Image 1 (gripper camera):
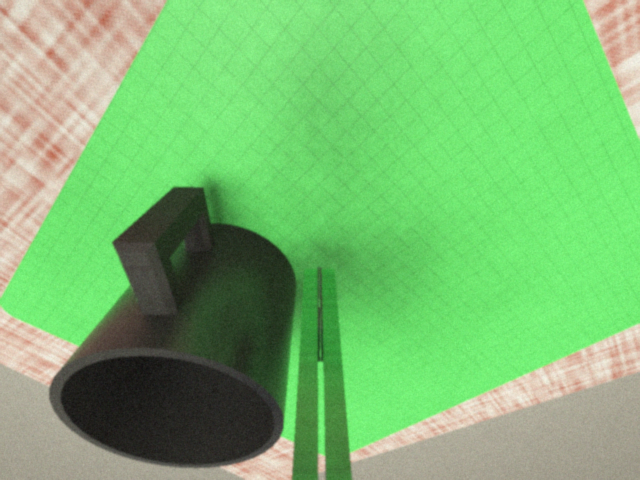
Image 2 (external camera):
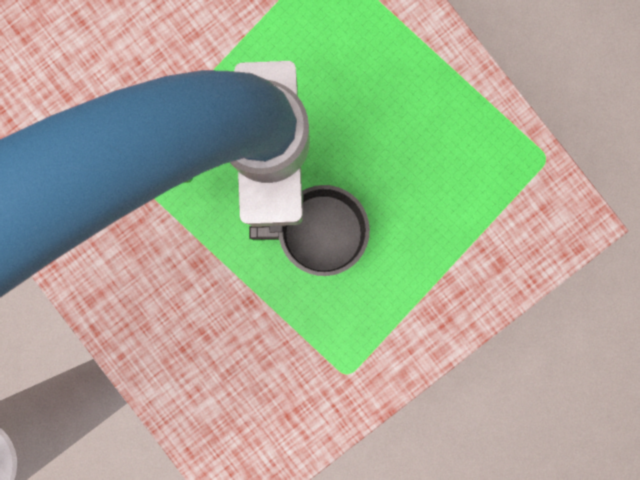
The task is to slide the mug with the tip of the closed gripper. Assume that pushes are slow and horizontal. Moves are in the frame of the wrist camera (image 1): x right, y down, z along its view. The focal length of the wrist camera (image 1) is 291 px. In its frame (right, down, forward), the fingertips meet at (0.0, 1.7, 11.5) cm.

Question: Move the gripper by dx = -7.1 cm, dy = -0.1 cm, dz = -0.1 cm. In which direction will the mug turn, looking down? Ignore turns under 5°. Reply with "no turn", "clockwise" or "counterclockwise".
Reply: counterclockwise

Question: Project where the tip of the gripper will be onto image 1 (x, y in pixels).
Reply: (137, 282)
